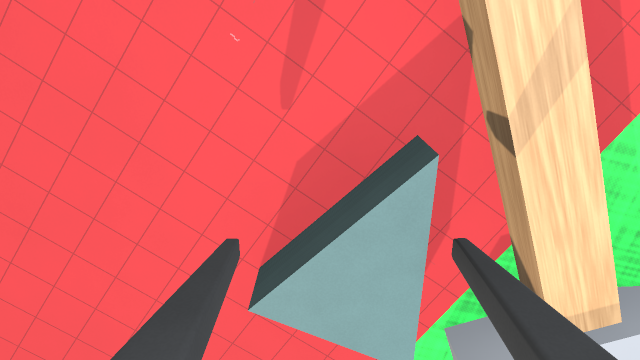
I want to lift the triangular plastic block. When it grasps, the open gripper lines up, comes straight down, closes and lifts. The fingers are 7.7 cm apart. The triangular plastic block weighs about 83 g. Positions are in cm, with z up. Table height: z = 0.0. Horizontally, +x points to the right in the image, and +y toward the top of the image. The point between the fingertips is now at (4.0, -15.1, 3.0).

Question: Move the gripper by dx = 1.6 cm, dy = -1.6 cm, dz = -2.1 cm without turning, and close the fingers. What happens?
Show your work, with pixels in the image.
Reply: Open fingertips: (289, 256) and (471, 256)
Their height above the table: 0.9 cm
Way in: a finger hits the triangular plastic block at (277, 292).
Answer: A finger hits the triangular plastic block on the way in.

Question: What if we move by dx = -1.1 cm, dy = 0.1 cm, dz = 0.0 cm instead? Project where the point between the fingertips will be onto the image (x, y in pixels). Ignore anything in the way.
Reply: (316, 245)
